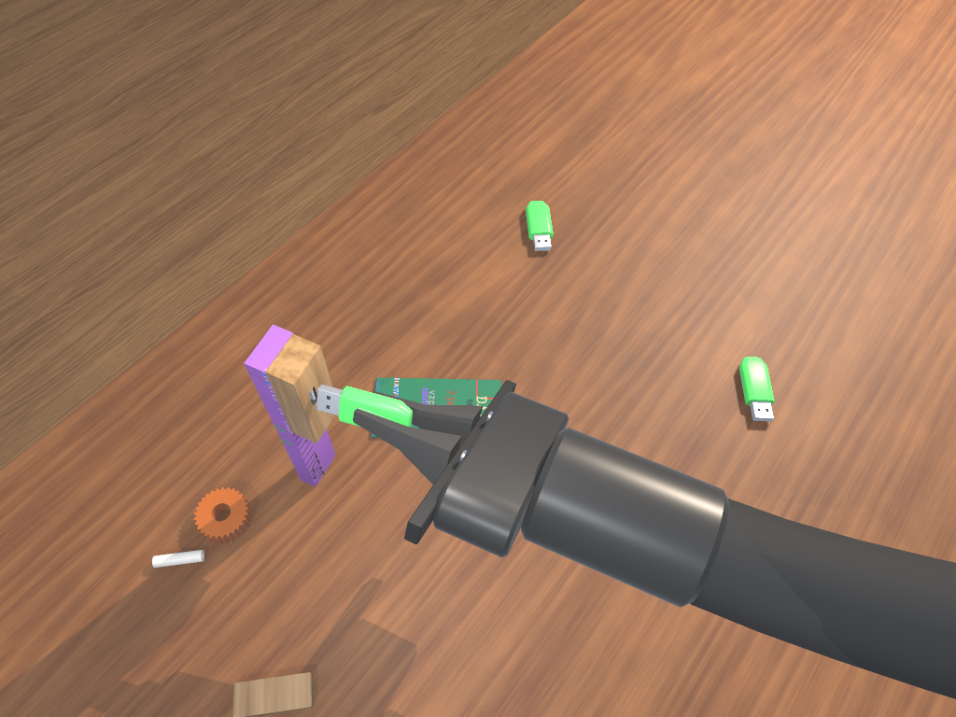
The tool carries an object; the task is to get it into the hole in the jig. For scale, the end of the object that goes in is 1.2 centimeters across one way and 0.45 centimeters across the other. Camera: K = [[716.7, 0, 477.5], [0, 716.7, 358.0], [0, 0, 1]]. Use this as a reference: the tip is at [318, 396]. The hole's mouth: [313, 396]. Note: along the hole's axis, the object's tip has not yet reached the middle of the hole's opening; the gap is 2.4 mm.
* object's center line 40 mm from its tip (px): [399, 418]
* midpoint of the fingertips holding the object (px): [363, 405]
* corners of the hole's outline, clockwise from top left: [314, 386], [318, 398], [313, 406], [308, 394]
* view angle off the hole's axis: 68.0°
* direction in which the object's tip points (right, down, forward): [-0.96, -0.25, 0.13]
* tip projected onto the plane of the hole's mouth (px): [314, 395]
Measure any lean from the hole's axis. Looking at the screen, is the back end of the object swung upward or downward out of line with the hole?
upward
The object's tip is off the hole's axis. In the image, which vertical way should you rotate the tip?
Up
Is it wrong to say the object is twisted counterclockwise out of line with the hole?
Yes
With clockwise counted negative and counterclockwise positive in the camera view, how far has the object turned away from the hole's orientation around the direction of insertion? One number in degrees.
-28.9°
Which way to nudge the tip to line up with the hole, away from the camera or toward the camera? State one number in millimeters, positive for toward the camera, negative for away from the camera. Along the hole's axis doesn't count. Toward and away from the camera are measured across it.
0.1
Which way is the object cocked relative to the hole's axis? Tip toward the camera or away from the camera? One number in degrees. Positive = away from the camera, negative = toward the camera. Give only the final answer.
-2.9
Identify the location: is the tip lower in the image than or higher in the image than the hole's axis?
higher
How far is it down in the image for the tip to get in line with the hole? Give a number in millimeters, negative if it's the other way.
0.9
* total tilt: 8.4°
